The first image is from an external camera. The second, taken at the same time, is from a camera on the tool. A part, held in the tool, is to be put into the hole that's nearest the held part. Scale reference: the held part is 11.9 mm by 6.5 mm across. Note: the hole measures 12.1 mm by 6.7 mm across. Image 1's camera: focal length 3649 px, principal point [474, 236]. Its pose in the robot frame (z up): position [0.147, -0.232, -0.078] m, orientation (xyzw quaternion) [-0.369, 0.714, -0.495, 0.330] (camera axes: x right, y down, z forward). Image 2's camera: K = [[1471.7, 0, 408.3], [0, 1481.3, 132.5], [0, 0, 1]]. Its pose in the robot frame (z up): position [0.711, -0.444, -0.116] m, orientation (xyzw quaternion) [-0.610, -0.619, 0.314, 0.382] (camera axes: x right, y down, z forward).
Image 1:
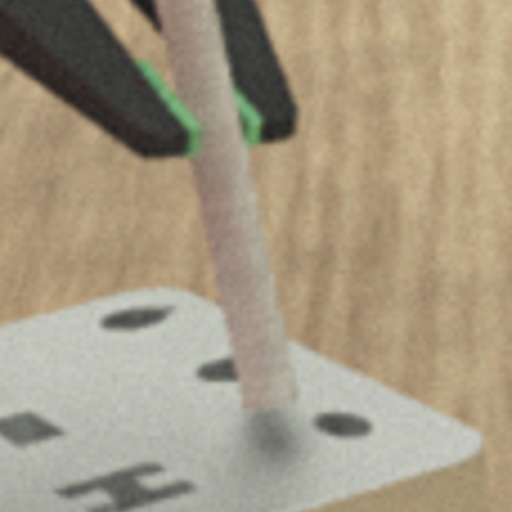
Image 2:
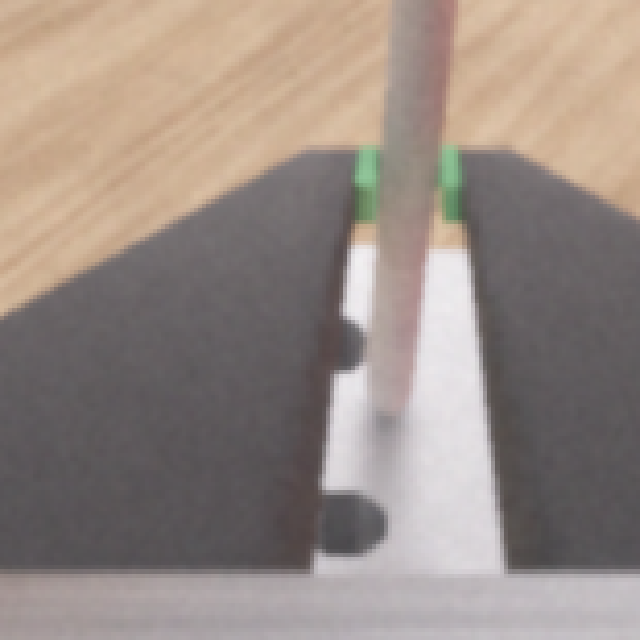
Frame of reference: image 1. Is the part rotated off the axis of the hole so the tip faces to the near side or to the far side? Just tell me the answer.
near side
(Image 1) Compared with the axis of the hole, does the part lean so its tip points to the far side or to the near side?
near side
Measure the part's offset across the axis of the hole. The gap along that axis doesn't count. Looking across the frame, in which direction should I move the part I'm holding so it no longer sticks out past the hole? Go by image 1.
To the right.
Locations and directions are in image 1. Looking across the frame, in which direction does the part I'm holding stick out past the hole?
To the left.
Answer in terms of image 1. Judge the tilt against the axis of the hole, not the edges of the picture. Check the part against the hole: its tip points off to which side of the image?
Right
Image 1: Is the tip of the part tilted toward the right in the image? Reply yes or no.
yes
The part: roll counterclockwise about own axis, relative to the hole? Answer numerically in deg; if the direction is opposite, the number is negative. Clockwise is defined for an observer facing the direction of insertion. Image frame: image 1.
-1
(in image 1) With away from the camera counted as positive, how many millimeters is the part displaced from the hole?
5.3 mm
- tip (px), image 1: [271, 404]
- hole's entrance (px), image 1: [342, 424]
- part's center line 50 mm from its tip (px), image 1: [192, 38]
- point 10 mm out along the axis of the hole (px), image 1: [333, 353]
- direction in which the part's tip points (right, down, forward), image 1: [0.21, 0.98, 0.05]
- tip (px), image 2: [389, 376]
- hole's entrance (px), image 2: [343, 344]
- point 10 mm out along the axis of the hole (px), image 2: [348, 284]
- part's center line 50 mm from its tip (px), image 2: [415, 98]
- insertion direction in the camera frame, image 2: [-0.09, 0.86, 0.51]
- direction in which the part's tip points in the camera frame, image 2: [-0.06, 0.69, 0.72]
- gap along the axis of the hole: 2.2 mm
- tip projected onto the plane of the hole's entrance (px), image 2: [388, 389]
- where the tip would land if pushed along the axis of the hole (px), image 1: [273, 420]
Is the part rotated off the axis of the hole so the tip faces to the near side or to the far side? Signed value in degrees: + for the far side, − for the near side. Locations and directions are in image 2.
15
